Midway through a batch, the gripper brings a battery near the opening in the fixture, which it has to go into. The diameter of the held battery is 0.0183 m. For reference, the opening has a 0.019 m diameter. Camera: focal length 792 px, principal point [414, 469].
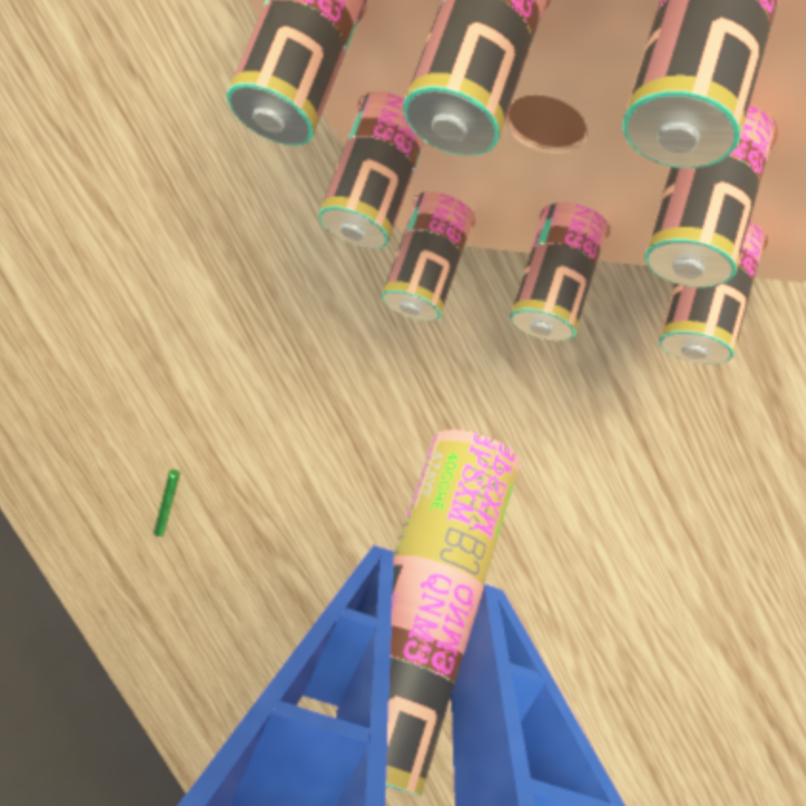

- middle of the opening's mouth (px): [545, 125]
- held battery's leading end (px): [476, 451]
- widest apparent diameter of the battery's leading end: 90 px
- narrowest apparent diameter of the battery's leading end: 36 px
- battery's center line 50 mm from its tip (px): [398, 694]
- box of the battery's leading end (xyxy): [433, 428, 520, 472]
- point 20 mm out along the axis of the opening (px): [520, 200]
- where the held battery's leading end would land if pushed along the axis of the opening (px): [586, 111]
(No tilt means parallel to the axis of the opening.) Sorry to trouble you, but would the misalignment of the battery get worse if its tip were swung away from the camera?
Yes
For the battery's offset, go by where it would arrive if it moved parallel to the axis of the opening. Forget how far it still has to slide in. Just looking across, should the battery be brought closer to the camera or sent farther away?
farther away
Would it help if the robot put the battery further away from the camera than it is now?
Yes
